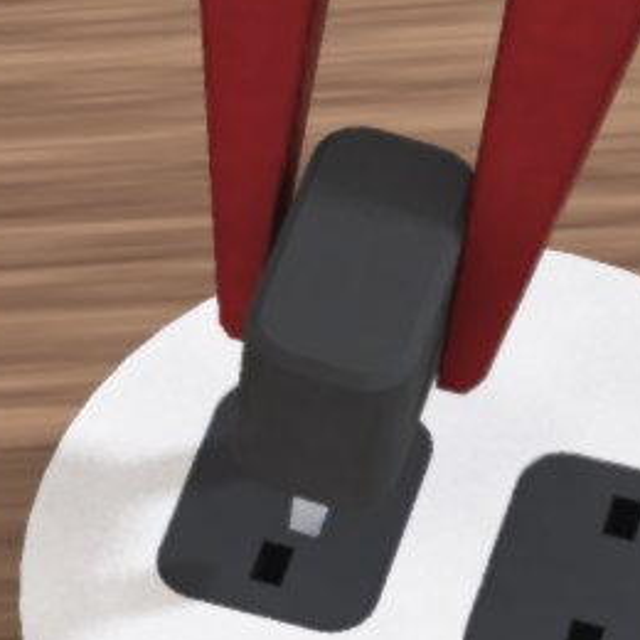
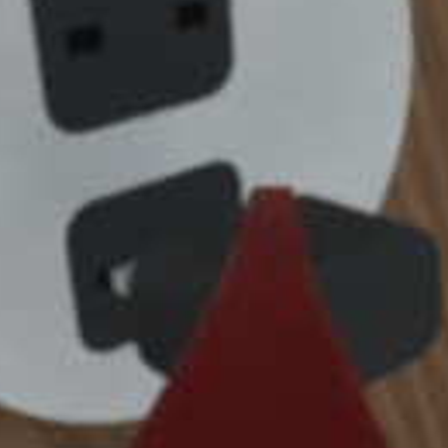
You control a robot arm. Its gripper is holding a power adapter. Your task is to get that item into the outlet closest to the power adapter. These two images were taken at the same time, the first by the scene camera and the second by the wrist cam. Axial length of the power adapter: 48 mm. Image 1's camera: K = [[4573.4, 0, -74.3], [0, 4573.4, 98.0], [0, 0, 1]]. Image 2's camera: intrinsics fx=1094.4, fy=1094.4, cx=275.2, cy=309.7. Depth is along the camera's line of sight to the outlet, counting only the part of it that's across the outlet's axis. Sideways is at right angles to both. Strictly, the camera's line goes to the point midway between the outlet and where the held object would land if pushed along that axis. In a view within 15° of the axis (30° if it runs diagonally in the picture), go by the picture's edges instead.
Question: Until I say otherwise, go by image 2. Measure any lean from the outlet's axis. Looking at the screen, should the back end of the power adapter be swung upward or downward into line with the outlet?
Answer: downward
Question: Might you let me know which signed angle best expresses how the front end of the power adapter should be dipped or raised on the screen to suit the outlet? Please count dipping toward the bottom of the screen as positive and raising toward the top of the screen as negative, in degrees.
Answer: -4.0°
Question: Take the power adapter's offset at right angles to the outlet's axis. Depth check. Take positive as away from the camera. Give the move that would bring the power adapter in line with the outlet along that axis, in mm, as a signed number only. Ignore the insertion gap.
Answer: +5.2
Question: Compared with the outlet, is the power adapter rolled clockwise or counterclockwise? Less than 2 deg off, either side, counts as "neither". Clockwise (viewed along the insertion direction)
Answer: neither
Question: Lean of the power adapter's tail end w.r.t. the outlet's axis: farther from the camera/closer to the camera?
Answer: Closer
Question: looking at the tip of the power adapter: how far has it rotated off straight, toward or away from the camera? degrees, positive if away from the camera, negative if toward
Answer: +4.2°
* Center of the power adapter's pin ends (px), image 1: (333, 456)
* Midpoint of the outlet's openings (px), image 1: (295, 502)
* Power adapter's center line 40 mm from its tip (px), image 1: (359, 285)
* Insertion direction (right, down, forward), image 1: [0.08, 0.65, 0.75]
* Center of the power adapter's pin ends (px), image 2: (177, 255)
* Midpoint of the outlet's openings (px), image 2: (162, 256)
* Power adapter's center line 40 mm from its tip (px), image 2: (316, 315)
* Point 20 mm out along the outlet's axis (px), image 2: (223, 293)
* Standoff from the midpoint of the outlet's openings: 9.7 mm
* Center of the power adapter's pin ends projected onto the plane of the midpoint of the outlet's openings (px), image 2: (149, 238)
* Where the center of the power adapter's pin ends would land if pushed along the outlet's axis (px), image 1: (333, 496)
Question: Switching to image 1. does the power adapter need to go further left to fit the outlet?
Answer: yes
